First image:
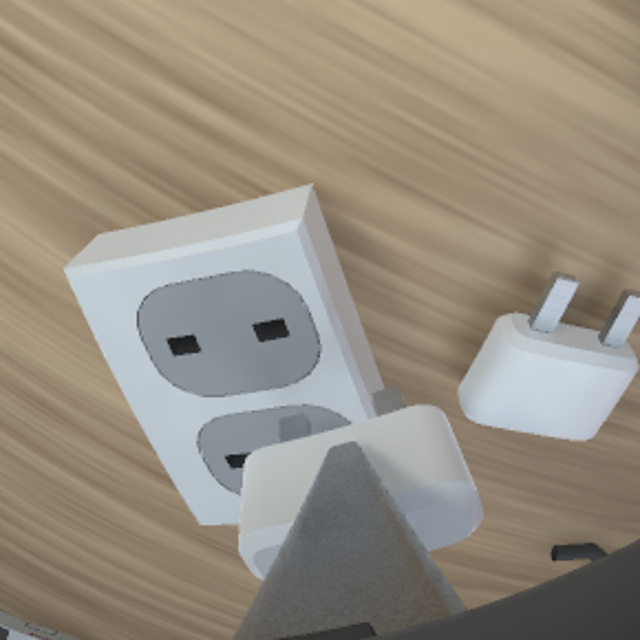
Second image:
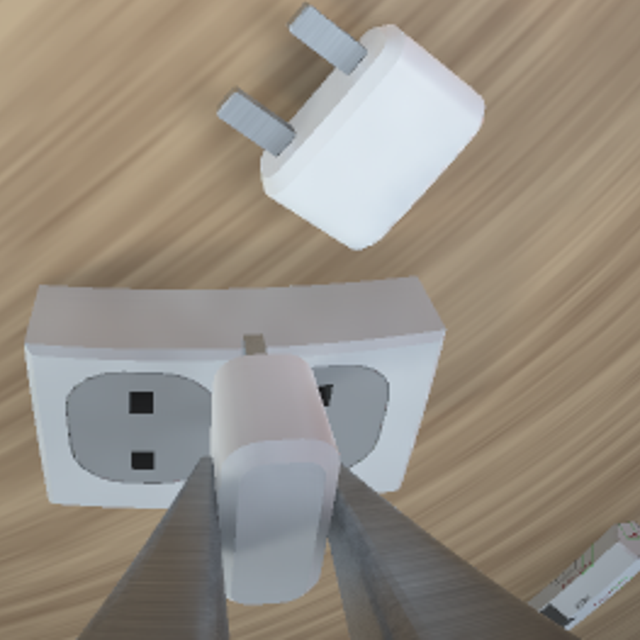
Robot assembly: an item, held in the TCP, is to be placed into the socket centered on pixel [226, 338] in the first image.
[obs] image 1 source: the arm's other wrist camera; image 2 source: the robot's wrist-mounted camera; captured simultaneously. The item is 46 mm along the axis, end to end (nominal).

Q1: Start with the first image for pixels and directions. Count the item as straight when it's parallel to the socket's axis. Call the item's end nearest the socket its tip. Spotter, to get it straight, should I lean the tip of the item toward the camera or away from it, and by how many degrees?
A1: Toward the camera, 5°
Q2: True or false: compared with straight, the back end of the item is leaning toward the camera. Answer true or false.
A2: true
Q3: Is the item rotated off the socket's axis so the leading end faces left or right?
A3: left
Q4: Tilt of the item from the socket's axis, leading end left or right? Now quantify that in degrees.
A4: left, 7 degrees
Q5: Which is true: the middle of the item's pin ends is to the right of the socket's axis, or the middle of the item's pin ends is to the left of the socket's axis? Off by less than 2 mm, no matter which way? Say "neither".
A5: right
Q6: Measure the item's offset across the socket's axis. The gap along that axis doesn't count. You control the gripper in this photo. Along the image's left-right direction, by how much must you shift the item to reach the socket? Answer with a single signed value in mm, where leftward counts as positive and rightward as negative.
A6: +29.3 mm
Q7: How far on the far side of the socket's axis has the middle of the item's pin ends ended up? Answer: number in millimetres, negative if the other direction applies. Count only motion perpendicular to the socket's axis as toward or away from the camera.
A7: 10.0
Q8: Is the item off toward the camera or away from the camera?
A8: away from the camera
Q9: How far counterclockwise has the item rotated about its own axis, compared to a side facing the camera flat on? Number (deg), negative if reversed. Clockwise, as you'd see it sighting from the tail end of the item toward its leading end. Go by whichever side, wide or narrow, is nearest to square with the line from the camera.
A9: 10
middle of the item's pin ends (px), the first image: (341, 407)
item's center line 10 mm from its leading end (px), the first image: (345, 433)
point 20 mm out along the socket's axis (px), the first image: (206, 388)
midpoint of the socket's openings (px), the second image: (141, 432)
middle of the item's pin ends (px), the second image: (249, 386)
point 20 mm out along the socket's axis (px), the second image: (139, 498)
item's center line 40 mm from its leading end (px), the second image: (271, 517)
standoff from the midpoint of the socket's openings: 4.9 mm
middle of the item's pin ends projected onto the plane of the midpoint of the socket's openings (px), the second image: (247, 371)
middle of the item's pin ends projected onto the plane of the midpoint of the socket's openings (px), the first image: (342, 395)
